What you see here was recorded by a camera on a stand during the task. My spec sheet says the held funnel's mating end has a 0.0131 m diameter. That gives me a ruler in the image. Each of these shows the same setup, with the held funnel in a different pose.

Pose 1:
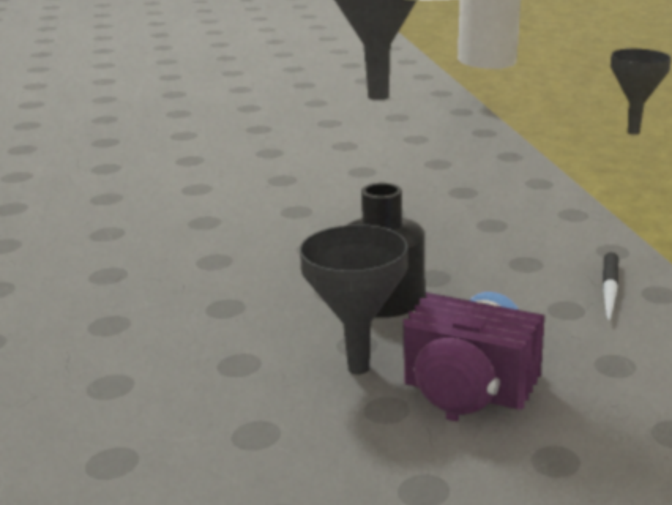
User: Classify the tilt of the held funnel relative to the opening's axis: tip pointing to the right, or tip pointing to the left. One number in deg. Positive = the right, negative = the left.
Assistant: 0
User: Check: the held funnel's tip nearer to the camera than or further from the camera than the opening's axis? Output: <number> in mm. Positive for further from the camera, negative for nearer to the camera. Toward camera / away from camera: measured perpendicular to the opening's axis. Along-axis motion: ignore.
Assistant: -2
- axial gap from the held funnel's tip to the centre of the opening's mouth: 50 mm

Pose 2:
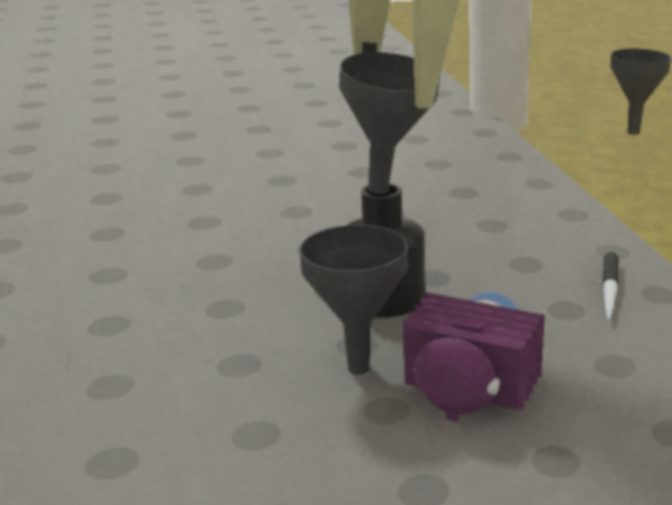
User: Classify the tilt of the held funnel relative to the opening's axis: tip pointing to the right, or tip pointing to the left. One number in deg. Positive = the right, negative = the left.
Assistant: -7
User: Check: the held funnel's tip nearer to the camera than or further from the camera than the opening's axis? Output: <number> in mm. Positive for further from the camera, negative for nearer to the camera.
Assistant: -1
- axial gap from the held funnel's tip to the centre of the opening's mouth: 1 mm

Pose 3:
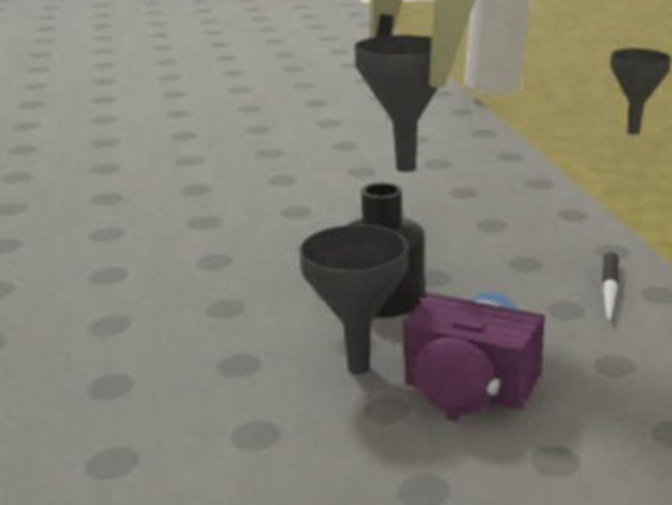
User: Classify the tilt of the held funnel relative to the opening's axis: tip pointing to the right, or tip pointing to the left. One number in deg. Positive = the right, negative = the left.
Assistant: 1
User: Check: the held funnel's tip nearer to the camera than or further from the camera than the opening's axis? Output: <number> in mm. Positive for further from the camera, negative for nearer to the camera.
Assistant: 9
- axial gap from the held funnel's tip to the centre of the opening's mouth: 8 mm

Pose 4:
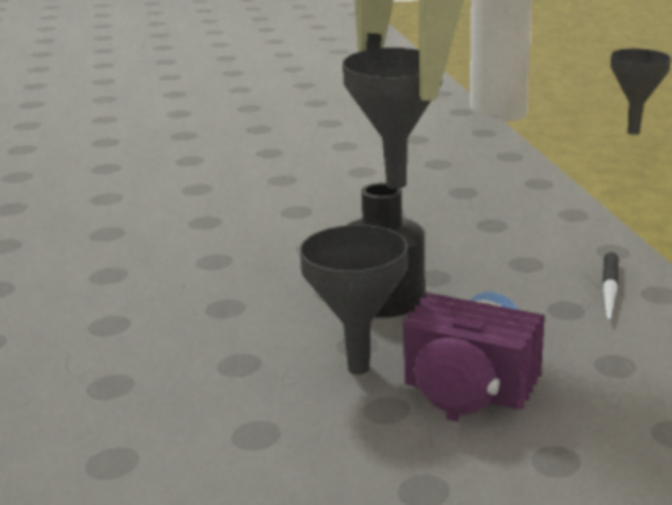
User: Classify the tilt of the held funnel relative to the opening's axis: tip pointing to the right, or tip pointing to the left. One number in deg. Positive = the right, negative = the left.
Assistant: 1
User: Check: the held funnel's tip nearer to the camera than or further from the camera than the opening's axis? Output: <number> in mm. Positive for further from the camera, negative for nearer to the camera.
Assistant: -2
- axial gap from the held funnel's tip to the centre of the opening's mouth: 4 mm
